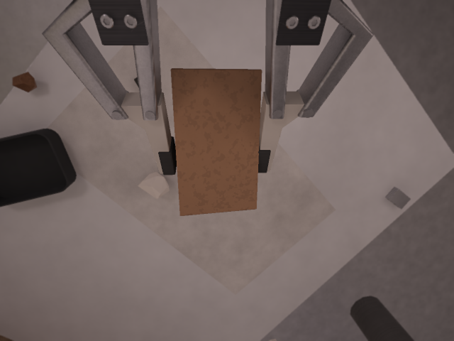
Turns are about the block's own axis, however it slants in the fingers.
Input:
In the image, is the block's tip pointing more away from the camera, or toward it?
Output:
away
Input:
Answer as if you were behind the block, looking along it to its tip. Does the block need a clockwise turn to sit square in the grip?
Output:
yes
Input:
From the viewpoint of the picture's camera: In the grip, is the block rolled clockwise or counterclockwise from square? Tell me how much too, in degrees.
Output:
counterclockwise, 8°
